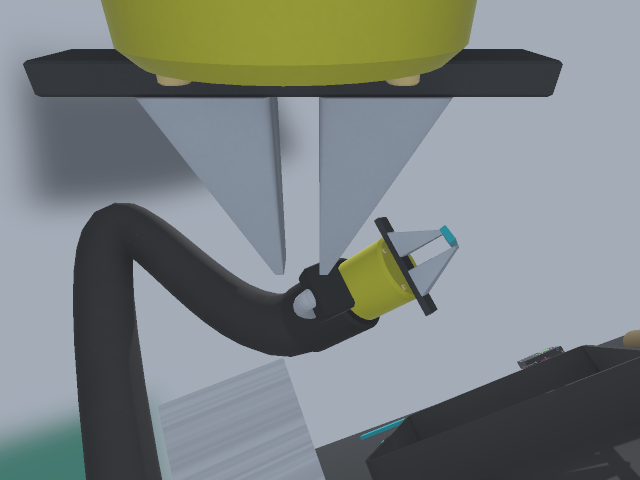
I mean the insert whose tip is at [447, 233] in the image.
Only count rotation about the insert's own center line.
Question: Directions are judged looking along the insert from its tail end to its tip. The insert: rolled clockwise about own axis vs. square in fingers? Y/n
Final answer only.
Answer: yes

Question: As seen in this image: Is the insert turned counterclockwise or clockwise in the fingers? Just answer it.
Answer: counterclockwise
